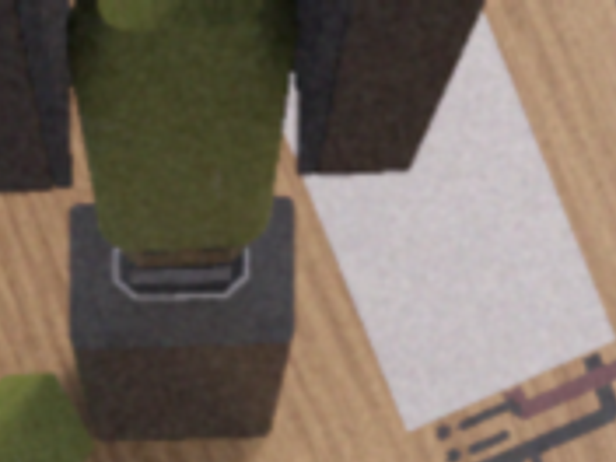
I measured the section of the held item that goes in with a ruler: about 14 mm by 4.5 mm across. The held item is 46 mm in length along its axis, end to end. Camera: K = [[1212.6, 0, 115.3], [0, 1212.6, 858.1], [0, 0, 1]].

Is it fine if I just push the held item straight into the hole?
Not yet. Tilt the held item's top 3 degrees to the far side, pivoting on its lower end. Then slide it straight in.
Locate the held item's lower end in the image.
(184, 243)
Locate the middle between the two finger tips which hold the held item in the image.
(181, 59)
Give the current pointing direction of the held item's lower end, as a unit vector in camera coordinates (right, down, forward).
[0.06, -0.11, 0.99]
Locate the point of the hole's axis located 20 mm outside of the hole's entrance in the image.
(179, 186)
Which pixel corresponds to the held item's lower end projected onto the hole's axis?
(180, 242)
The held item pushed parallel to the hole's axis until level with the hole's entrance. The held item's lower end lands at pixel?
(184, 274)
